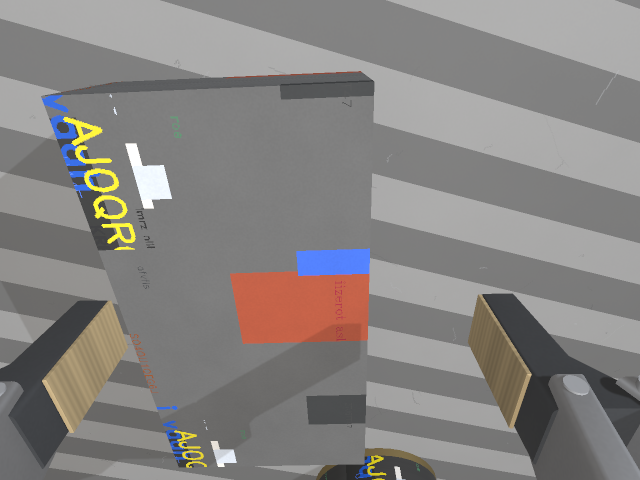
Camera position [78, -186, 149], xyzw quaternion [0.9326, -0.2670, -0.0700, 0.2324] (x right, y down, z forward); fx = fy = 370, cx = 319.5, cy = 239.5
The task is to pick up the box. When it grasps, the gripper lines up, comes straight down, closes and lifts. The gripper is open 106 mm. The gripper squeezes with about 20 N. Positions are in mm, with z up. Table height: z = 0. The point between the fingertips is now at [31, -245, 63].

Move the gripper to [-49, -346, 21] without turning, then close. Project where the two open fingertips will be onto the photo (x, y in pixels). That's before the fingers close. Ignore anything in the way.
[187, 450] and [374, 448]

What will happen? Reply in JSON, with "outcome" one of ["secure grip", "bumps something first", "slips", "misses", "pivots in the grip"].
{"outcome": "misses"}
